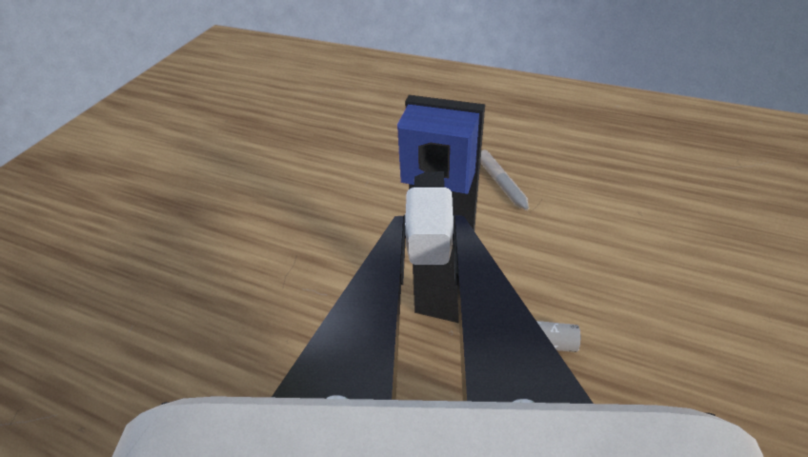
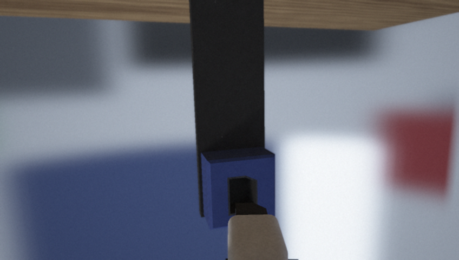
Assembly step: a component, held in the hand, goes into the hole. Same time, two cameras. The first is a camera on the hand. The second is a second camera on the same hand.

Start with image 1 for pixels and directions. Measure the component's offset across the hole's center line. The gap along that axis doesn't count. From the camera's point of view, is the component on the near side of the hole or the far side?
The near side.
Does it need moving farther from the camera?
Yes.
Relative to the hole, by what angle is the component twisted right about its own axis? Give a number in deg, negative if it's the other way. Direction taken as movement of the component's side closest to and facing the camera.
0
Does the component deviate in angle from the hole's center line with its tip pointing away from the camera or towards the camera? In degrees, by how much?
Away, 7°
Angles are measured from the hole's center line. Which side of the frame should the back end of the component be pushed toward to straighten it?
Left
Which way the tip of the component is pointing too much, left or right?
It points too much to the left.
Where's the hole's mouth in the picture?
[433, 159]
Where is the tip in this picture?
[429, 186]
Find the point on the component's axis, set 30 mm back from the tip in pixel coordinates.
[429, 249]
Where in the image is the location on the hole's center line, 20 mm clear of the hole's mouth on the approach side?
[419, 194]
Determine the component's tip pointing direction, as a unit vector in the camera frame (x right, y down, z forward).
[0.04, -0.69, 0.72]
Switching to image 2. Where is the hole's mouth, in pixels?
[242, 195]
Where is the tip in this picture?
[250, 221]
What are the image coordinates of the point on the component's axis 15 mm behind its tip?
[254, 249]
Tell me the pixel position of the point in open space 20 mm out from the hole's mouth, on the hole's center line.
[262, 218]
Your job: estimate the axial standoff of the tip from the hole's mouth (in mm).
17 mm
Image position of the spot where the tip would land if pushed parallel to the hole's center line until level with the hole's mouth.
[235, 200]
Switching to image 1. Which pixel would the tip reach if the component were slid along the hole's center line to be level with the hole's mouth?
[441, 156]
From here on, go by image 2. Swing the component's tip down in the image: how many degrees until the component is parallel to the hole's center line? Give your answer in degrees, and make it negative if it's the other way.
3
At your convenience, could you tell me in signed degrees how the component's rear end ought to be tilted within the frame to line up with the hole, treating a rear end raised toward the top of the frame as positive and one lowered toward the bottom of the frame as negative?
+3°
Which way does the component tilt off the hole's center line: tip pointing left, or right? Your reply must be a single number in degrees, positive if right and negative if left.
15
